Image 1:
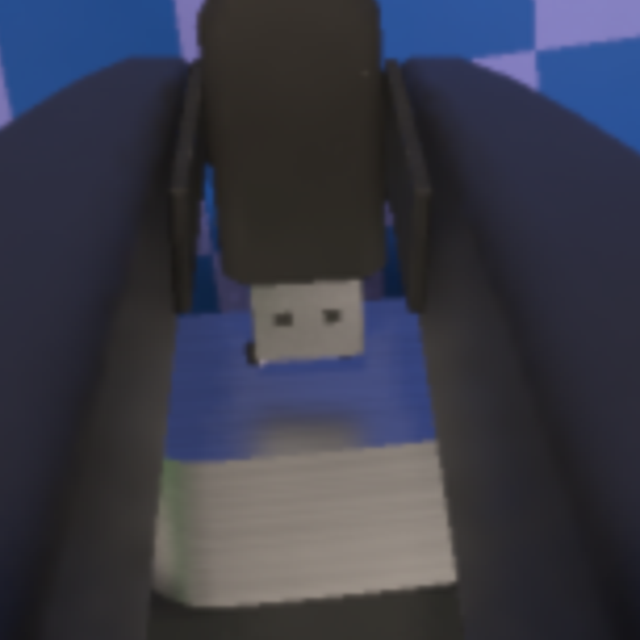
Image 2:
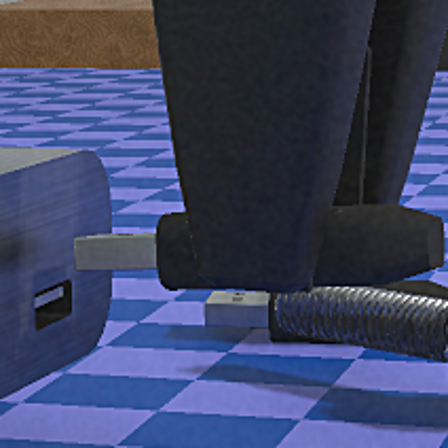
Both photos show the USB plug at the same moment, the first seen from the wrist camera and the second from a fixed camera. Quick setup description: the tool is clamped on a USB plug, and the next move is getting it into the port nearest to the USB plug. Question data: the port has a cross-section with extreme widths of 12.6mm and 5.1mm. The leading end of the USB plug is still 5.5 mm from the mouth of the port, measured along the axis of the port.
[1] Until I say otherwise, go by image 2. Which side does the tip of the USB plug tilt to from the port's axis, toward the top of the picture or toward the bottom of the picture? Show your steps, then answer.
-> Tip at (89, 252)
30 mm back along its center line: (309, 246)
If it were straight, that would be at (306, 264)
The difference has a component of 17.8 px toward the top of the picture
At about 7.85 px/mm, that's 17.8 / 7.85 = 2.3 mm
Its tail end leans asin(2.3 / 30) = 4° that way, so its tip points toward the bottom of the picture
Final answer: Down

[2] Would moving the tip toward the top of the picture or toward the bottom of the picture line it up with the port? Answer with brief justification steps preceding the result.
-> Tip at (89, 252), port at (53, 304)
Gap along the axis ≈ 5.5 mm
Pushed straight in, it lands at (51, 250)
Its miss has a component of 53.3 px toward the top of the picture
Scale that way ≈ 7.49 px/mm
Offset = 53.3 / 7.49 = 7.1 mm
Final answer: Down

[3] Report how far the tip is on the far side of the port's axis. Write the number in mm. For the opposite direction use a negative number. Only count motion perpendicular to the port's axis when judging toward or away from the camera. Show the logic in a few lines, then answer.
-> Image 2: tip at (89, 252), port at (53, 304)
Image 1: tip at (309, 345), port at (298, 349)
Let g be the gap along the axis, d the offset away from image 2's camera, and s the offset downward in image 2
s ≈ -7.1 mm
In image 2 it looks 4.4 mm out along the axis: 0.92 g + 0.39 d = 4.4
In image 1 it looks 1.3 mm across the axis (right is positive): -1.0 d + 0.07 s = 1.3
Solving: g = 5.5 mm, d = -1.8 mm
Final answer: -1.8

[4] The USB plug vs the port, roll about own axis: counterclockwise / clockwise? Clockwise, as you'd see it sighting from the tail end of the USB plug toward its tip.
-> Clockwise

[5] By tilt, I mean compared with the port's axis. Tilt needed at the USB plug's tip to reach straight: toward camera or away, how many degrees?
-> Away, 2°
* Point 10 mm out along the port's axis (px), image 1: (297, 278)
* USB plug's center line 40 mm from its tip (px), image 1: (288, 17)
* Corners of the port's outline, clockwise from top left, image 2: (34, 293), (71, 277), (71, 314), (35, 331)
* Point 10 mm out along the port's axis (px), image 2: (122, 308)
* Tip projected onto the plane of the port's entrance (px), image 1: (310, 385)
